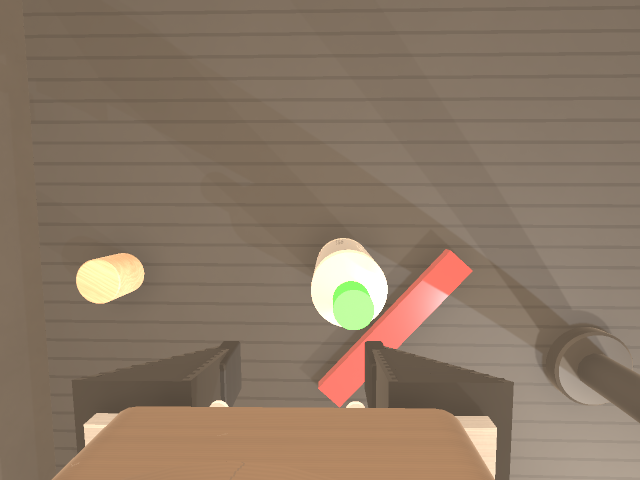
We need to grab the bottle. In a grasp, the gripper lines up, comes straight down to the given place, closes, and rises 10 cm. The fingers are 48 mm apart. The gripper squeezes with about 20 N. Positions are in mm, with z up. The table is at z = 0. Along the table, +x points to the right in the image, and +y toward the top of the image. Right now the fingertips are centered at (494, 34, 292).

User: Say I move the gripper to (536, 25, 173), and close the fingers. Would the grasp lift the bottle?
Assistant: No.
